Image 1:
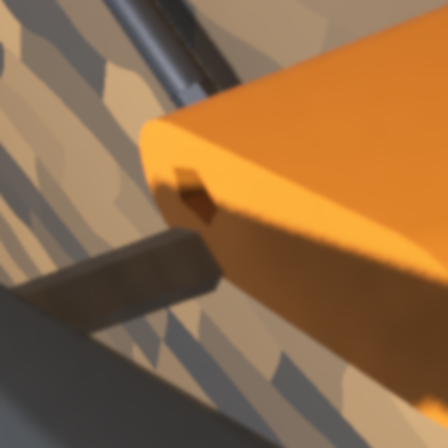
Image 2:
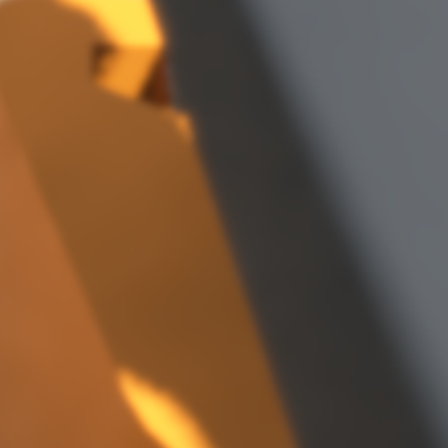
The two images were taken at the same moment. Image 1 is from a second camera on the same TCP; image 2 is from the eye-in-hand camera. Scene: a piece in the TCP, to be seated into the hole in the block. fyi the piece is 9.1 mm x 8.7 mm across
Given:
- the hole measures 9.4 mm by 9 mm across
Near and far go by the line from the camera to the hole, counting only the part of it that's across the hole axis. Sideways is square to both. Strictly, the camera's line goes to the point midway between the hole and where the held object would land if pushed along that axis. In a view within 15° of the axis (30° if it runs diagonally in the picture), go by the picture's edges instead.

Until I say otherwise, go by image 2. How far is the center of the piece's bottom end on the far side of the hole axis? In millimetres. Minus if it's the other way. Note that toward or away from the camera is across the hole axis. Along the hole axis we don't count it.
-12
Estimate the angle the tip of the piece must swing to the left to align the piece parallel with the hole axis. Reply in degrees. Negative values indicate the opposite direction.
1
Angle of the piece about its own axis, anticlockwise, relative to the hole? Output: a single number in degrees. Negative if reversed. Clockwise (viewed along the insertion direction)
1
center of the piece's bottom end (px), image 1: [199, 256]
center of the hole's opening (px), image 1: [195, 194]
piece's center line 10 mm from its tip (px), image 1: [115, 286]
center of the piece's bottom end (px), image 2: [224, 100]
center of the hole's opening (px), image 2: [142, 72]
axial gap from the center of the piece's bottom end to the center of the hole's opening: 8 mm
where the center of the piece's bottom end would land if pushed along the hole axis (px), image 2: [210, 184]
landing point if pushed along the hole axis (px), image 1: [266, 233]
